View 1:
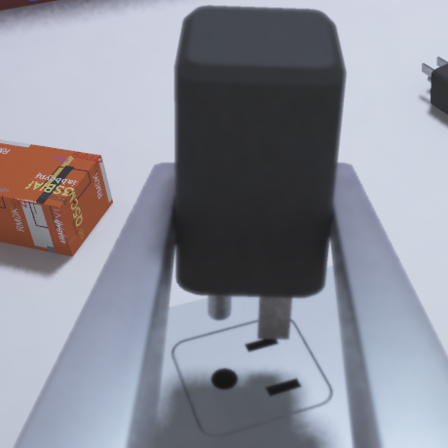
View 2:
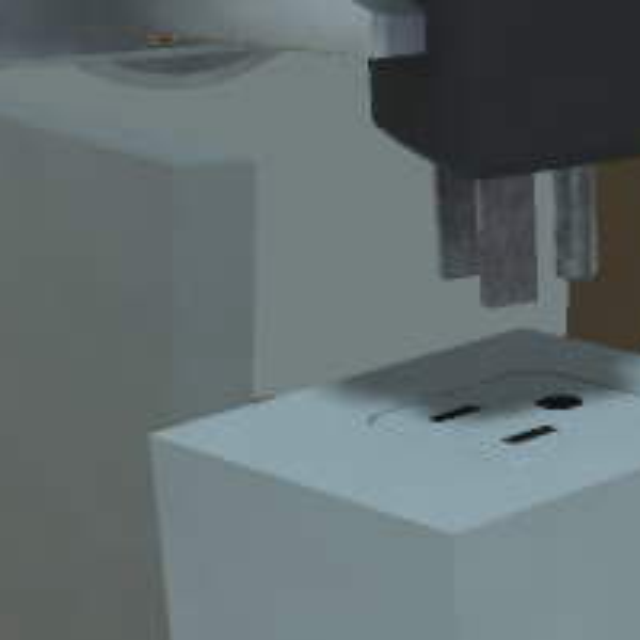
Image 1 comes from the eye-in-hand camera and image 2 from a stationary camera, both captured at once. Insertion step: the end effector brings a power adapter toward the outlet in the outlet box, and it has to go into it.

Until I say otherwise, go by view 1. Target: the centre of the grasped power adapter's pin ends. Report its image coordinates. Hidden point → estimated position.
x=247, y=314
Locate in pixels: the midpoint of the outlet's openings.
x=250, y=371
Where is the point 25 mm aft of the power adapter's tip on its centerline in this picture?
x=252, y=216
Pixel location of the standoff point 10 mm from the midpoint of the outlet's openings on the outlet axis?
x=250, y=338
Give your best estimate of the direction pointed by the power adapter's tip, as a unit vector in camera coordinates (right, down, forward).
[-0.04, 0.88, 0.47]
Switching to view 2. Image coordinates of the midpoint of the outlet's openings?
x=523, y=413
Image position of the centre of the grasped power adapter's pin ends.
x=529, y=283
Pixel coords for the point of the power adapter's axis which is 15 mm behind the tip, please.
x=524, y=150
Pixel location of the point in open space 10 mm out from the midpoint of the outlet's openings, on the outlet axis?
x=521, y=330
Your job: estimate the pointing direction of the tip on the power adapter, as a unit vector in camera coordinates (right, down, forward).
[0.04, 0.88, 0.48]
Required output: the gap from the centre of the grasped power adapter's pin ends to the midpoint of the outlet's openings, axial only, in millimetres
15.6
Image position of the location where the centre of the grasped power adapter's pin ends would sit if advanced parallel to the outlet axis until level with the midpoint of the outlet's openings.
x=533, y=415
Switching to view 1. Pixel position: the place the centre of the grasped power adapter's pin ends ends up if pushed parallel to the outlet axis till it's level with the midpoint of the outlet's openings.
x=246, y=367
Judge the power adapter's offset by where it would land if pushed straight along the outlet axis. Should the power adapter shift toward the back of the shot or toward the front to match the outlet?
Toward the front
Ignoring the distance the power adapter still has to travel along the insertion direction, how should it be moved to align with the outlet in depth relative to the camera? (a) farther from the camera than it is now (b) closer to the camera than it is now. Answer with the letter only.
b
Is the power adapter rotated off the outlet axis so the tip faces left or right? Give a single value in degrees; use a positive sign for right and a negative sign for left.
-1
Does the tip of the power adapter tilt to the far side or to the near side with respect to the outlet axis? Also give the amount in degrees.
3 degrees to the near side
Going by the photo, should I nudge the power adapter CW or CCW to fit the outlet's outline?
Nudge it 21° CCW.
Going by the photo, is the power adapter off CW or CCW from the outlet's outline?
It's off 21° CW.
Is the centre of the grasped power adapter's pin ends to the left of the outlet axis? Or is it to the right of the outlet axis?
Left
